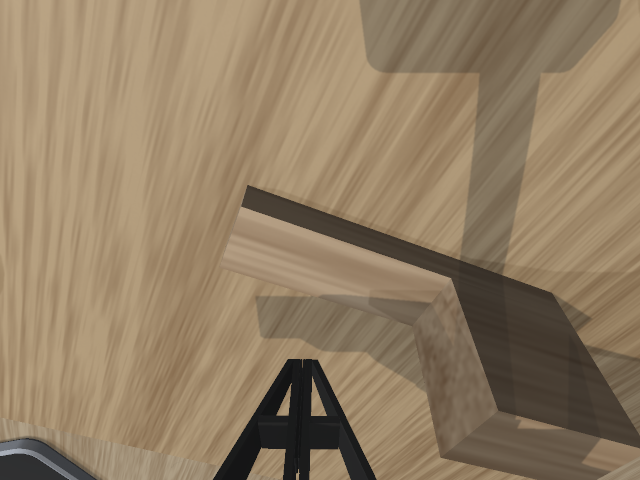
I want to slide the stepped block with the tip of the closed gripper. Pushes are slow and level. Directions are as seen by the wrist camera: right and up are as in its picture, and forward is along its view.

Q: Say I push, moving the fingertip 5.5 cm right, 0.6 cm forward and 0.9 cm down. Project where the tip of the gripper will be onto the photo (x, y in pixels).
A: (492, 392)

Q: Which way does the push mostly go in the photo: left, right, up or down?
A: right

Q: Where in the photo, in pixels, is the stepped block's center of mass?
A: (463, 336)

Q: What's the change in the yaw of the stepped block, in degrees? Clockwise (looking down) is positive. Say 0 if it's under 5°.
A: 0
